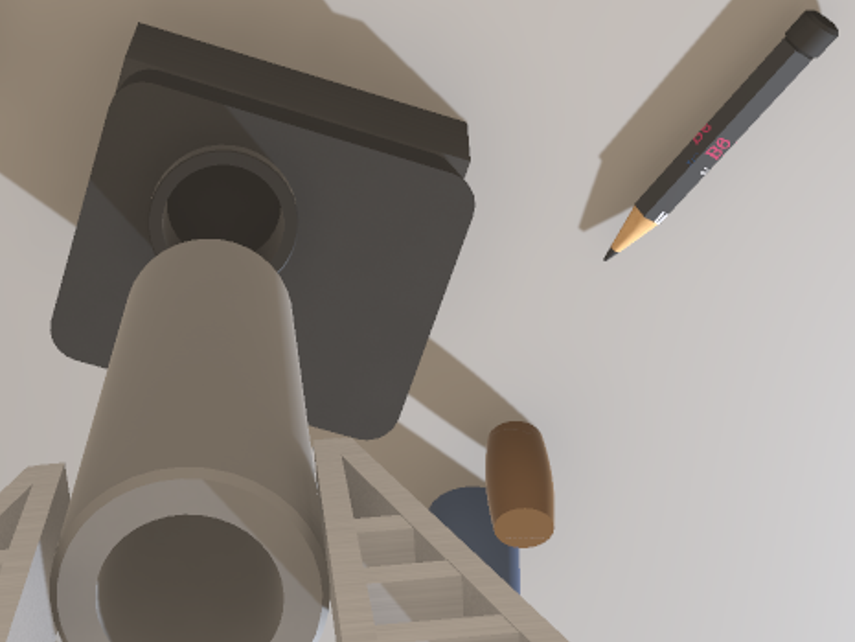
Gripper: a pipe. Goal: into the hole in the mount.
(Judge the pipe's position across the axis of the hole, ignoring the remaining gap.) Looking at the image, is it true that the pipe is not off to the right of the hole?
Yes
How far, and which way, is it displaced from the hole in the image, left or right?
1.5 mm left
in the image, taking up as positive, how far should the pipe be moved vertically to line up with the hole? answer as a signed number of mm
-4.7 mm
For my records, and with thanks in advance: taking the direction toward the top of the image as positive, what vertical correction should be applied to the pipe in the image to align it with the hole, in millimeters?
-4.7 mm
